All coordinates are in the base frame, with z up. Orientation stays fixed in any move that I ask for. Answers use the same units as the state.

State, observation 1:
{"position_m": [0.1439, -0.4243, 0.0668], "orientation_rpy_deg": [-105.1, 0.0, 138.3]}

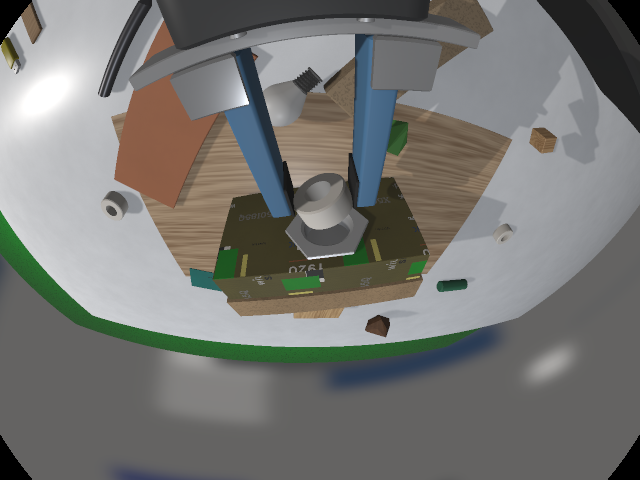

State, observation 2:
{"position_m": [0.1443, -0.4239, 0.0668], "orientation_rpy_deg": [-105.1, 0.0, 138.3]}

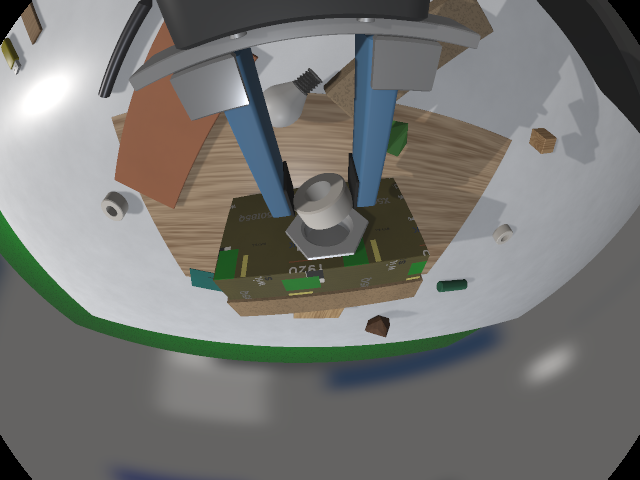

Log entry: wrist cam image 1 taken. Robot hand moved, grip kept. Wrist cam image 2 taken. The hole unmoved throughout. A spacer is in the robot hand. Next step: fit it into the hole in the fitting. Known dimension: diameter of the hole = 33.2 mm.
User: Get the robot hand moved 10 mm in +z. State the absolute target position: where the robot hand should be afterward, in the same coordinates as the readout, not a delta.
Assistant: [0.1443, -0.4239, 0.0768]
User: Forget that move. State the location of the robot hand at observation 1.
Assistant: [0.1439, -0.4243, 0.0668]
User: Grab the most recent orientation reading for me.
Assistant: [-105.1, 0.0, 138.3]
